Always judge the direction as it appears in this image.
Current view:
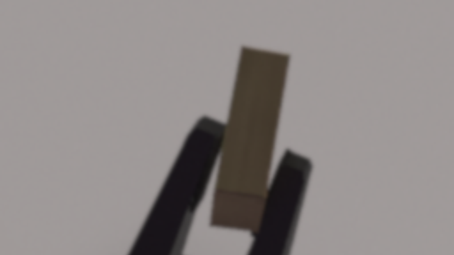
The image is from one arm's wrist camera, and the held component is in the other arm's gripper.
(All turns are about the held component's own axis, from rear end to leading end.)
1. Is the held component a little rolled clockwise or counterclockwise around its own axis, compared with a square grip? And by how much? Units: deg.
15° counterclockwise
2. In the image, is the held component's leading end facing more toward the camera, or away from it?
Toward
